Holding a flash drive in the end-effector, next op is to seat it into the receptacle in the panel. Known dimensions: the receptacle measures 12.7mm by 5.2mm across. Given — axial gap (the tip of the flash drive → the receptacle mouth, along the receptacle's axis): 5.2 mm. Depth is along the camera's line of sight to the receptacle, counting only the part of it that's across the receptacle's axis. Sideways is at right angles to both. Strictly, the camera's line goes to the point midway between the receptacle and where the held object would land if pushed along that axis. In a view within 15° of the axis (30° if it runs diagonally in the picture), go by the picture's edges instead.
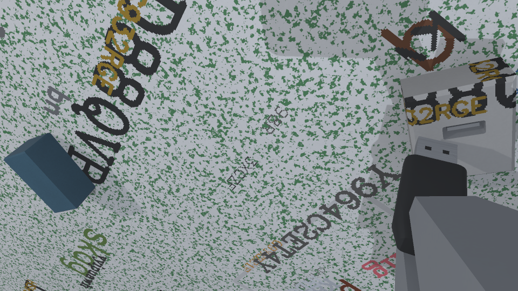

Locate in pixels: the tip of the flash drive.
(435, 145)
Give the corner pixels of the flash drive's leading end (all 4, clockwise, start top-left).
(418, 135), (457, 144), (453, 154), (415, 145)
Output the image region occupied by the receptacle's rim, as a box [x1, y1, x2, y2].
[442, 120, 485, 139]
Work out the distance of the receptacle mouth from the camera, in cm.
13.7 cm
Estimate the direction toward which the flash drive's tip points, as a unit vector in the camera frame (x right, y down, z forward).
[0.41, -0.60, 0.69]
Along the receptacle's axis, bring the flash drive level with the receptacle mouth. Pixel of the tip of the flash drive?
(433, 136)
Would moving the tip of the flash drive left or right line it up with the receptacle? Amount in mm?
right, 9 mm
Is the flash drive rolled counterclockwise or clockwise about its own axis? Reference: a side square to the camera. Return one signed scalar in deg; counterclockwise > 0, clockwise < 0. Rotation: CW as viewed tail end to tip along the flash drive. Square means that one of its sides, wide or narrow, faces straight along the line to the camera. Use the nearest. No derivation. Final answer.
-12
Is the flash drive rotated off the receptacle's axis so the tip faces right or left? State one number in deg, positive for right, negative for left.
12
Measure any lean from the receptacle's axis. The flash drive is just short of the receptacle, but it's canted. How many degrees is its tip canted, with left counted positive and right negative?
-12°
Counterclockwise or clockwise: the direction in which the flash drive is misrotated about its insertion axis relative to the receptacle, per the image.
clockwise
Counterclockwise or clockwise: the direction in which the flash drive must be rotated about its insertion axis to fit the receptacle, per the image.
counterclockwise
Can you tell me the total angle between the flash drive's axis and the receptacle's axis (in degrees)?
12 deg
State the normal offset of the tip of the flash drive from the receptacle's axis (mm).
9 mm
